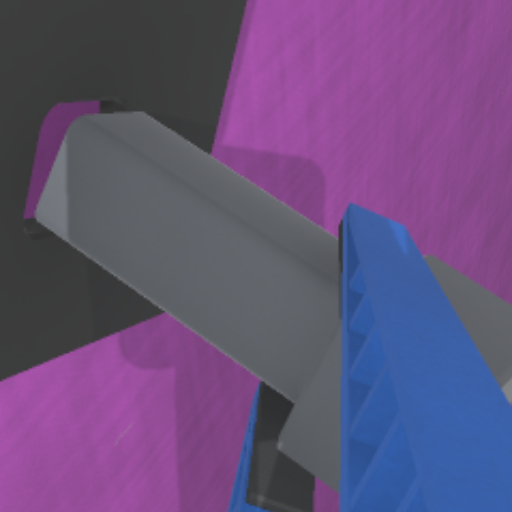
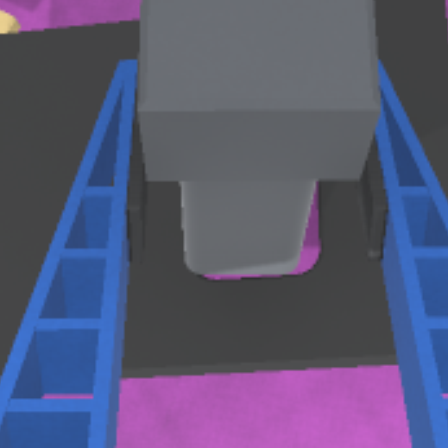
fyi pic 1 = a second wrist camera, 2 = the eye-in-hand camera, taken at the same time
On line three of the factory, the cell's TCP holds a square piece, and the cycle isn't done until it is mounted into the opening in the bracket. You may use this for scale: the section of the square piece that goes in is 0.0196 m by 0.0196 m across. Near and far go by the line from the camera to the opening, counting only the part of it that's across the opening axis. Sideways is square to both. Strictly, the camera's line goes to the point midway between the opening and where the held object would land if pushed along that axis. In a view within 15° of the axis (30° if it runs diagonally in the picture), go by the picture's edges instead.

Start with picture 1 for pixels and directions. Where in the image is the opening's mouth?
x=80, y=166

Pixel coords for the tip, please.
x=92, y=165

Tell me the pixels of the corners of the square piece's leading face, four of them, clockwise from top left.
x=73, y=115, x=150, y=110, x=109, y=208, x=30, y=224

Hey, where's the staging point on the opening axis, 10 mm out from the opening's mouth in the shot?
x=130, y=185

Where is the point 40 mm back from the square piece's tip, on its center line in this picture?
x=285, y=296

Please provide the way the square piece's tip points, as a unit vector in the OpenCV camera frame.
[-0.82, -0.51, 0.26]

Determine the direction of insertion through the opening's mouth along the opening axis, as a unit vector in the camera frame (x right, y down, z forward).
[-0.90, -0.33, 0.28]

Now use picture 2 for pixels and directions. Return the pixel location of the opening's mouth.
x=254, y=214

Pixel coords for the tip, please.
x=241, y=219

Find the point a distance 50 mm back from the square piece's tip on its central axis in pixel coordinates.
x=250, y=97

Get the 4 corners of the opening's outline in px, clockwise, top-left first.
x=193, y=162, x=314, y=152, x=320, y=271, x=192, y=279

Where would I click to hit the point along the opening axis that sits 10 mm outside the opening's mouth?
x=244, y=193

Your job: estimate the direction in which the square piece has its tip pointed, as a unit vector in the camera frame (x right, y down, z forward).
[0.00, 0.44, 0.90]

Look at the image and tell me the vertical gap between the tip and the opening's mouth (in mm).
4 mm

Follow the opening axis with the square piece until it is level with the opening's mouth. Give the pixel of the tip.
x=245, y=227

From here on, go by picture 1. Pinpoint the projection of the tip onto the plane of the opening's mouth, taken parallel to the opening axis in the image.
x=73, y=158

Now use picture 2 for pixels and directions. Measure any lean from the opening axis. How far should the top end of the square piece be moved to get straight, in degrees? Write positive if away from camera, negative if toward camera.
+6°

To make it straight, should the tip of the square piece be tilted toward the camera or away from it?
The tip should be tilted 6° toward the camera.

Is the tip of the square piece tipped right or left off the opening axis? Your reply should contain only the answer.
Left

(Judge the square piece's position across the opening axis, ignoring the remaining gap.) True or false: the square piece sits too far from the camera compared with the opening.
False

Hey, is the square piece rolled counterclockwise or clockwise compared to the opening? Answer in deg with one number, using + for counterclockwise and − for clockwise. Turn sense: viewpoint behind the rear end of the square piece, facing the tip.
0

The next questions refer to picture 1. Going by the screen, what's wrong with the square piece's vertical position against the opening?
It's high

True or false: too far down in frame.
False
